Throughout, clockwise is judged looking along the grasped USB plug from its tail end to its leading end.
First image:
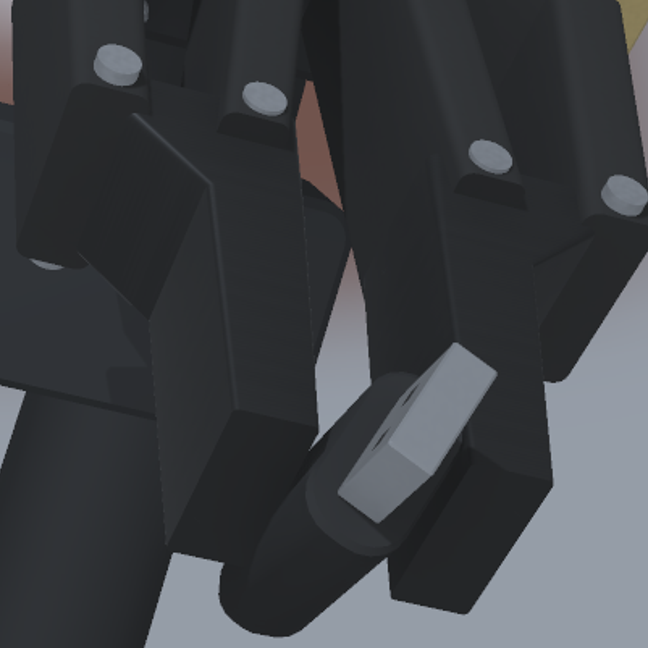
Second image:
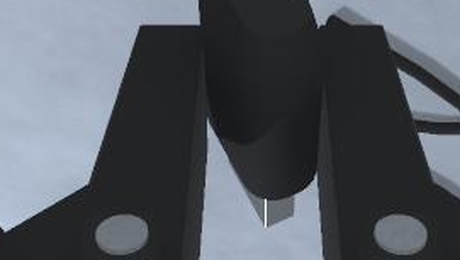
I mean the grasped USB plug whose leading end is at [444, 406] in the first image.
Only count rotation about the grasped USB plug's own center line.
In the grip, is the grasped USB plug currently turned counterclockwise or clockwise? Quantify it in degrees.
26.5° counterclockwise
